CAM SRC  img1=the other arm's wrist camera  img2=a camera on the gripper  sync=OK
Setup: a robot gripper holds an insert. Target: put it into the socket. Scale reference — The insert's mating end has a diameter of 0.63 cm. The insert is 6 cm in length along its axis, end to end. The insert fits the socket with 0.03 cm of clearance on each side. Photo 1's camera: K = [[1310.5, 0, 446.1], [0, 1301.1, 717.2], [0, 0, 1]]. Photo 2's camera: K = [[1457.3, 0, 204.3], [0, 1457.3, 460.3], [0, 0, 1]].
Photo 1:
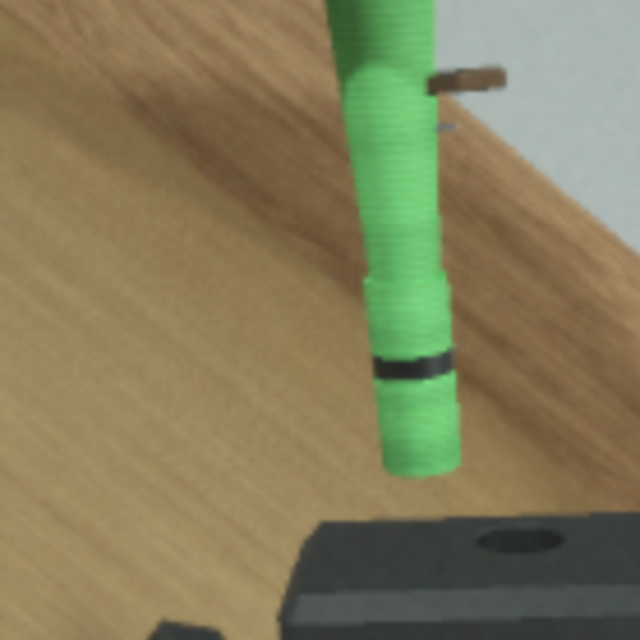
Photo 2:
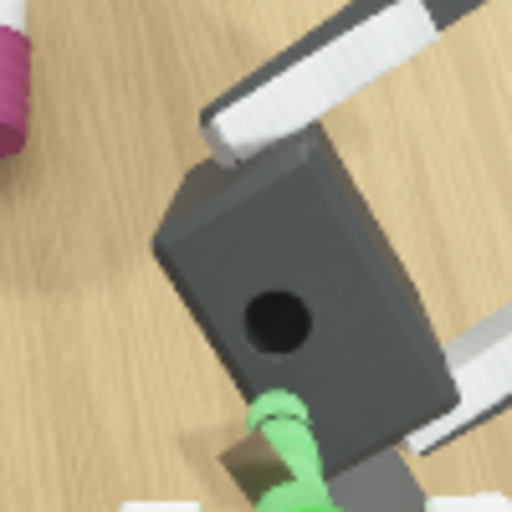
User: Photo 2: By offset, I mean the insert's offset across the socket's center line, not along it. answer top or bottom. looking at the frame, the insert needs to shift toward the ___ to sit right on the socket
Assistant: top

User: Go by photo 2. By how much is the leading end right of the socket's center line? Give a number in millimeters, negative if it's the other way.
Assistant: +0.3

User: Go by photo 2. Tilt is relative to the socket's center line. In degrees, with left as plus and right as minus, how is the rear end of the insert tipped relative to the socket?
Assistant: -4°
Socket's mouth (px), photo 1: (520, 537)
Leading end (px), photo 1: (422, 465)
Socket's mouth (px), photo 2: (275, 324)
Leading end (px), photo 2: (276, 420)
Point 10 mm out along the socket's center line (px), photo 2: (274, 347)
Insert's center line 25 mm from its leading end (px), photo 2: (292, 507)
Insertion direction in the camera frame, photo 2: [0.05, -0.31, 0.95]
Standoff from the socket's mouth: 4.9 mm
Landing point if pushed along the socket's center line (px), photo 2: (277, 406)
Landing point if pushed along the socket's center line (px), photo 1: (425, 522)

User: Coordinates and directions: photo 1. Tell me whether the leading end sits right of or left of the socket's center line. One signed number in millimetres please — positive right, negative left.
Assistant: -7.6

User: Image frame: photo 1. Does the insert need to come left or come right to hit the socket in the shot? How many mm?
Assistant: Right, 7.6 mm

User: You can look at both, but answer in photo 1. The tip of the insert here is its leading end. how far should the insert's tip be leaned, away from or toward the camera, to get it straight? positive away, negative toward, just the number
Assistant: -3°

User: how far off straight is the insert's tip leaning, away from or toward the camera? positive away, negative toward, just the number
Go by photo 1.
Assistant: +3°
